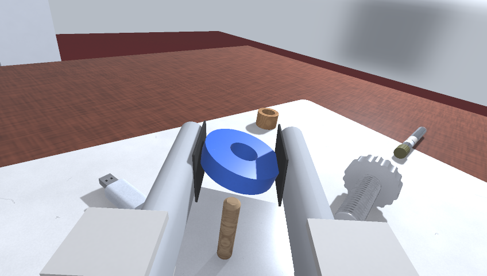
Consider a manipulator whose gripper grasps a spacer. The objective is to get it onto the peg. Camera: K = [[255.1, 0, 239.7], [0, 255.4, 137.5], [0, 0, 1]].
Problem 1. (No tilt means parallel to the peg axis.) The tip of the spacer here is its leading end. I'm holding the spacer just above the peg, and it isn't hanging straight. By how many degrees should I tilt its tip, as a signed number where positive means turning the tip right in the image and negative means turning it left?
13.4°
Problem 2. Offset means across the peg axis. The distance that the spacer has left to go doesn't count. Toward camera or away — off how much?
3.4 mm away from the camera.
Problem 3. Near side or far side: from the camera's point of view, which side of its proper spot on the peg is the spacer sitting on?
Far side
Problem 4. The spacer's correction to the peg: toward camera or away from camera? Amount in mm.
Toward camera, 3.4 mm.
